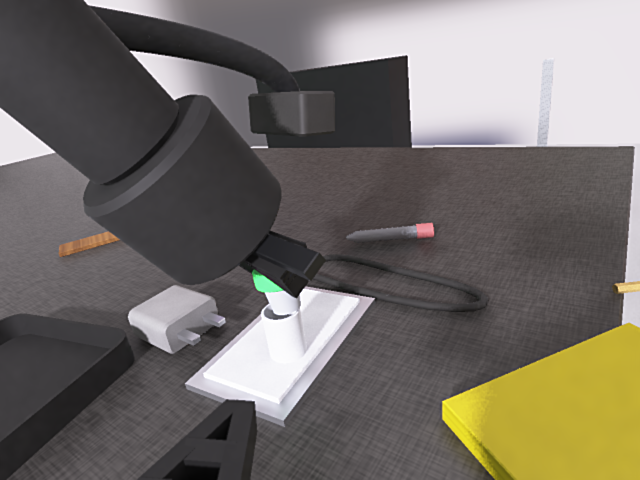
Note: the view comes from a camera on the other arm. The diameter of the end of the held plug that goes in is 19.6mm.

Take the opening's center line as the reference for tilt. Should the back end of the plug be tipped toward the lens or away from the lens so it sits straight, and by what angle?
Toward the lens, 5°

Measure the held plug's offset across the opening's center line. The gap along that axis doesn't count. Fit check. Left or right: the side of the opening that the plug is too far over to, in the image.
Right

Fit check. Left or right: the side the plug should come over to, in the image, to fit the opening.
Left

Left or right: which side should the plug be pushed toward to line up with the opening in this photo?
left

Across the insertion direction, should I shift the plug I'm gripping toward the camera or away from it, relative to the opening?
I should shift it away from the camera.

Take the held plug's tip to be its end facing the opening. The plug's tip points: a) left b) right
b

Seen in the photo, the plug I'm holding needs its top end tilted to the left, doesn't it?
No
